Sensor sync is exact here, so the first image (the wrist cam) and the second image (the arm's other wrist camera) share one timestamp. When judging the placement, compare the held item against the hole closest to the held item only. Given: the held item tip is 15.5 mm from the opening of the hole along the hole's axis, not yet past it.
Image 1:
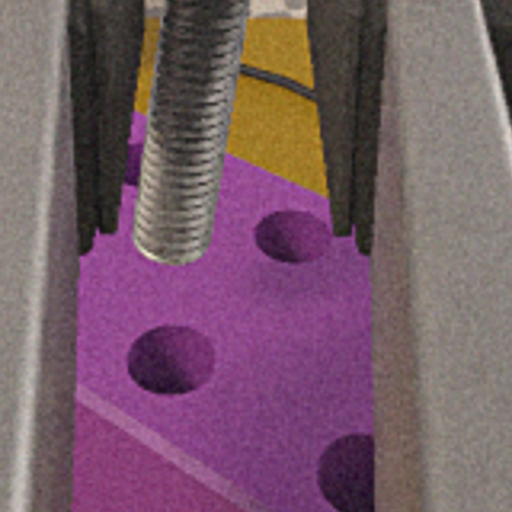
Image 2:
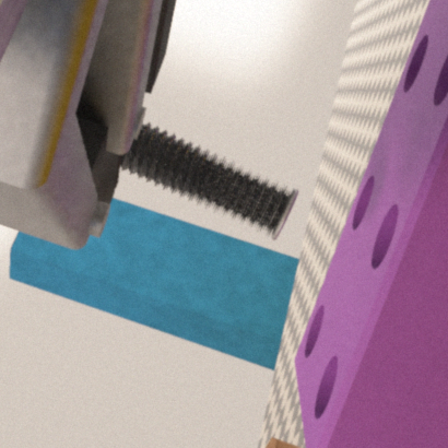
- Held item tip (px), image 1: (170, 239)
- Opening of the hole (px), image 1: (171, 358)
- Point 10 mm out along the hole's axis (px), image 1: (170, 296)
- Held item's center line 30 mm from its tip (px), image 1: (202, 29)
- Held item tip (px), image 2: (287, 215)
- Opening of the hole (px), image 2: (384, 236)
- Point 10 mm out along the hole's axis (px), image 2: (324, 217)
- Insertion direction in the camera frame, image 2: [0.94, 0.31, -0.14]
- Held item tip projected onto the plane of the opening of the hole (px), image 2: (377, 244)
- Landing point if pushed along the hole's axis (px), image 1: (172, 336)
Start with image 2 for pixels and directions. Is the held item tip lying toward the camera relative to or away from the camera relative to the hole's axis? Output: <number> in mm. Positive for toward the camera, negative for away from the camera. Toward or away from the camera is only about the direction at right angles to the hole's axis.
-3.2
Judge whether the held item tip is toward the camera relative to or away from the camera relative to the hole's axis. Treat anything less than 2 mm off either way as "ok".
Away
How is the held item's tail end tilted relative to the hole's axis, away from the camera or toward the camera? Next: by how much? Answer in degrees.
Away, 3°
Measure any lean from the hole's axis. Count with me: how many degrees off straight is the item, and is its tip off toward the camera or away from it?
3 degrees, toward the camera.
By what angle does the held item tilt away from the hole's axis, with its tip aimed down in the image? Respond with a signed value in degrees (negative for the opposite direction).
7
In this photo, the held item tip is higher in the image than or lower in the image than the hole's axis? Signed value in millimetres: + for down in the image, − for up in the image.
1.6
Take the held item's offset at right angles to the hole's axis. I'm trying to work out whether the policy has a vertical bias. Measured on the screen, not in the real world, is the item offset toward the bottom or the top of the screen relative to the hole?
Bottom
